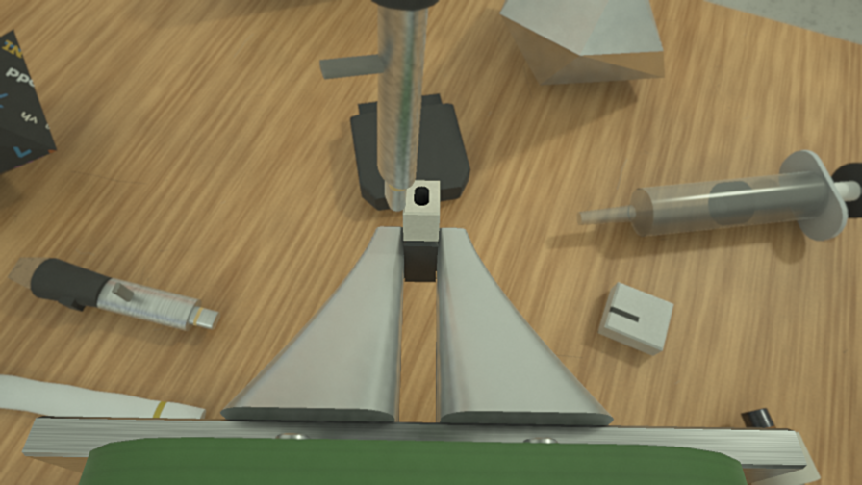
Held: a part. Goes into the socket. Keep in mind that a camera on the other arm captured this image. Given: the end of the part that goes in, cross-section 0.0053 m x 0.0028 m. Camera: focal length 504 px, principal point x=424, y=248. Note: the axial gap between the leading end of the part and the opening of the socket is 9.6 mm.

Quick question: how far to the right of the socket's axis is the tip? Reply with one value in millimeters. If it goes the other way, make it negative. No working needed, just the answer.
-4.8

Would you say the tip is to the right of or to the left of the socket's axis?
left

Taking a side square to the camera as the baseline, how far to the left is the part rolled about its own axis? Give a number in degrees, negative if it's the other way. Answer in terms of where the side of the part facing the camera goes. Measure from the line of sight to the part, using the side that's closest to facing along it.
-18

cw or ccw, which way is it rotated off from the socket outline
ccw

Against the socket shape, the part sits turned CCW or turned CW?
CCW

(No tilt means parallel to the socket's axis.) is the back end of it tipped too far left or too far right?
right

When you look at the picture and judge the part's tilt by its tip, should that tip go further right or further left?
The tip should go further right.

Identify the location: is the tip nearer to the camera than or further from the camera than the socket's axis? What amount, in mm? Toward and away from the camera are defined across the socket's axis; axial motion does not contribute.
11.0 mm nearer

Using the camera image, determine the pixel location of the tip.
x=395, y=200

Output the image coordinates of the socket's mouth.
x=421, y=195

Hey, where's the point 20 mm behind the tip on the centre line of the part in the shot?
x=399, y=96

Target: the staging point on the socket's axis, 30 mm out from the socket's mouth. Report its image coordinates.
x=424, y=52

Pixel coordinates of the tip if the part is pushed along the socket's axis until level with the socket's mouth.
x=396, y=238
